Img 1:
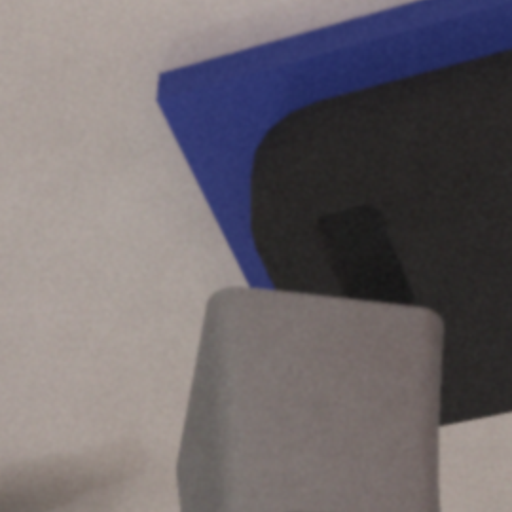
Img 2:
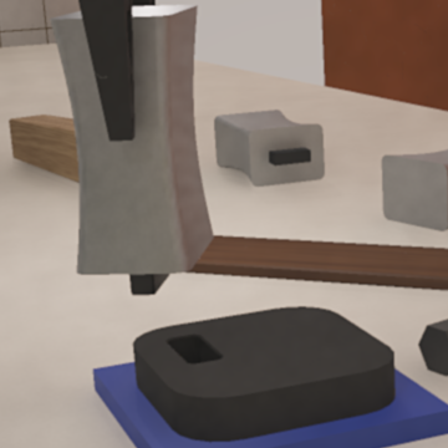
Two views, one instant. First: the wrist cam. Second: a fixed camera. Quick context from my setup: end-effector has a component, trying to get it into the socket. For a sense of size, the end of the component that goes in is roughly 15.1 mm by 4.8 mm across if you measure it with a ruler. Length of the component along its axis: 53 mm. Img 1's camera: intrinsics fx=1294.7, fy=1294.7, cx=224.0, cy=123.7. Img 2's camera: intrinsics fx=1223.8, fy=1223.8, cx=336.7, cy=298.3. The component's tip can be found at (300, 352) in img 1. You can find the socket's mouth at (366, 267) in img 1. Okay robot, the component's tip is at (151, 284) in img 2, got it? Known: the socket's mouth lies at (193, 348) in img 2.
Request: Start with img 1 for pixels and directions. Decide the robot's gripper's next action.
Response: Roll the component 28 degrees anticlockwise, as seen from its back end. Move the component 7 mm to the right and 2 mm further from the camera. Then slide it straight in.

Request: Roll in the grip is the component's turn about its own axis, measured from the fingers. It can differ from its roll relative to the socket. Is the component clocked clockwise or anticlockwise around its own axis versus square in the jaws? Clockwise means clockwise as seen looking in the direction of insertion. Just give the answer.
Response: clockwise
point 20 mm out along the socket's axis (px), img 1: (378, 413)
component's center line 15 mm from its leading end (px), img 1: (303, 477)
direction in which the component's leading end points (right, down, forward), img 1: [0.03, -0.63, 0.78]
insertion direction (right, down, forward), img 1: [0.03, -0.63, 0.78]
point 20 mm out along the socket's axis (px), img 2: (186, 252)
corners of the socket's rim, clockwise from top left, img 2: (165, 339), (197, 334), (223, 358), (189, 364)
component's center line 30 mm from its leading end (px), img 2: (138, 134)
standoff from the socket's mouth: 13 mm
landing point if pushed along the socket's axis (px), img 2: (156, 348)
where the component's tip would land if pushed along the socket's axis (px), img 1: (298, 258)
